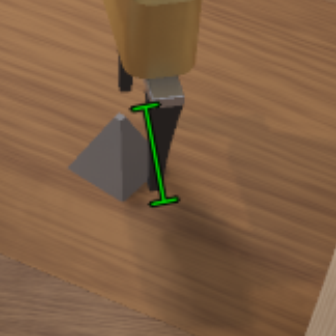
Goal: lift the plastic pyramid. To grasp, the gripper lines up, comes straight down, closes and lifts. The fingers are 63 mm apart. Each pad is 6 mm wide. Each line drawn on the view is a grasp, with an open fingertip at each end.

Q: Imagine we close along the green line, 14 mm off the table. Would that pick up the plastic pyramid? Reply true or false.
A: false
